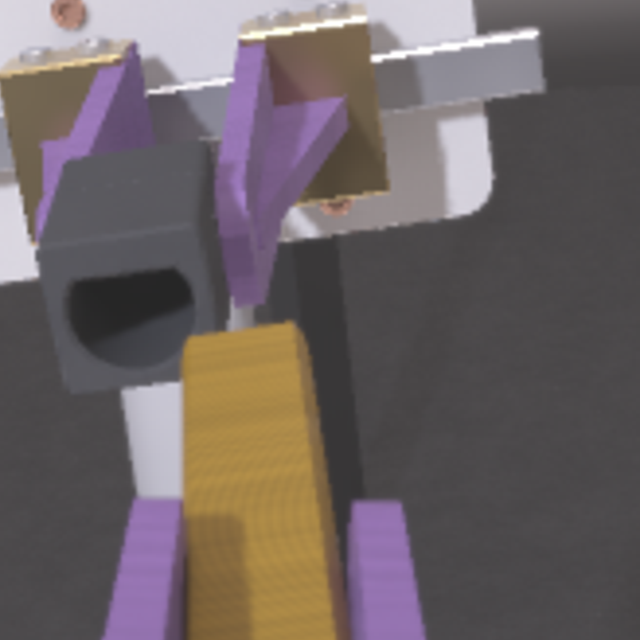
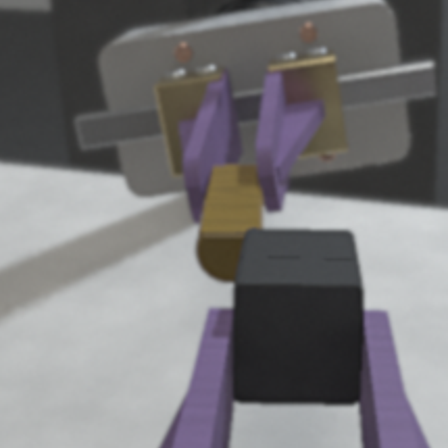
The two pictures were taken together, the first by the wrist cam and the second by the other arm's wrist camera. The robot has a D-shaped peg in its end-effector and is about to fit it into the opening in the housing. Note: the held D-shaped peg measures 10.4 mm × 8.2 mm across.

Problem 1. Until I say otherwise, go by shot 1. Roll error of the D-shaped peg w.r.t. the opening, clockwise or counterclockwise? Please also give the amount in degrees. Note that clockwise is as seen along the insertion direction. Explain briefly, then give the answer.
Across its tip, its midline runs from (191, 367) to (300, 351)
Matched to the opening, that would run from (191, 368) to (300, 350)
So it's rolled about 1° clockwise
Answer: Clockwise, 1°
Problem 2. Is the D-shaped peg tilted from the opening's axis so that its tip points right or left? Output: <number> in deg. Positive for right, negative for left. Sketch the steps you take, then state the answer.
Tip at (245, 359)
30 mm back along its center line: (258, 539)
If it were straight, that would be at (238, 543)
The difference has a component of 19.4 px right
At about 14.85 px/mm, that's 19.4 / 14.85 = 1.3 mm
Its back end leans asin(1.3 / 30) = 2° that way, so its tip points left
Answer: -2
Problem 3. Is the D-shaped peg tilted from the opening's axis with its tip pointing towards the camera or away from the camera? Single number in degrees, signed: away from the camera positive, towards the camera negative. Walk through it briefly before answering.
If it were straight, the D-shaped peg would be seen about 24° from end-on
It's seen about 24° from end-on
Its back end leans 24 - 24 = 0°
Answer: 0
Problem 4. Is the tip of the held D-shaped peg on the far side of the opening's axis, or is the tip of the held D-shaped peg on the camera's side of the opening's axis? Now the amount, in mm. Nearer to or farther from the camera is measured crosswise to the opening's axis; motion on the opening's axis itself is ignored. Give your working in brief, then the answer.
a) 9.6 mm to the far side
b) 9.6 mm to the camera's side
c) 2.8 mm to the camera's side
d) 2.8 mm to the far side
Shot 1: tip at (245, 359), opening at (131, 312)
Shot 2: tip at (229, 252), opening at (298, 280)
Let g be the gap along the axis, d the offset away from shot 1's camera, and s the offset to the right in shot 1
s ≈ 10.0 mm
In shot 1 it looks 2.0 mm out along the axis: 0.4 g + 0.91 d - 0.07 s = 2.0
In shot 2 it looks 4.0 mm out along the axis: 0.31 g - 0.91 d - 0.26 s = 4.0
Solving: g = 13.1 mm, d = -2.8 mm
Answer: c
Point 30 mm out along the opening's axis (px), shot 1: (103, 471)
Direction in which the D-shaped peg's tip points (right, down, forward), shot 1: [-0.05, -0.45, 0.89]
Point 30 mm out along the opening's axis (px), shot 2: (299, 223)
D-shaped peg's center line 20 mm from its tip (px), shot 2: (232, 217)
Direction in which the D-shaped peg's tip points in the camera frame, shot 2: [0.05, 0.31, -0.95]
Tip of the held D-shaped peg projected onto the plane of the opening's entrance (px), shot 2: (222, 279)
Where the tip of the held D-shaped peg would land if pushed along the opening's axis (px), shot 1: (248, 297)
